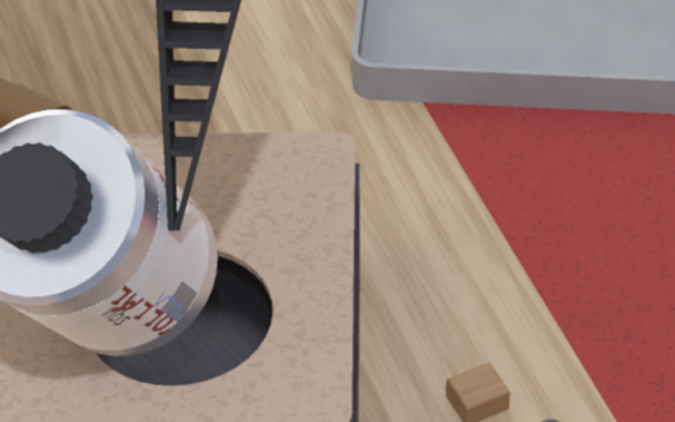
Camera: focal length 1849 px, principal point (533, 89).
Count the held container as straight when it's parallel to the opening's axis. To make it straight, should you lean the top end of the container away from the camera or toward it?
away
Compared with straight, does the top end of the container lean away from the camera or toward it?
toward
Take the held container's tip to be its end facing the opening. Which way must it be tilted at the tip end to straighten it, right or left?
left
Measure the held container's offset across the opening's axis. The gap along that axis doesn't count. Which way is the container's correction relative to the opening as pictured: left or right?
Right
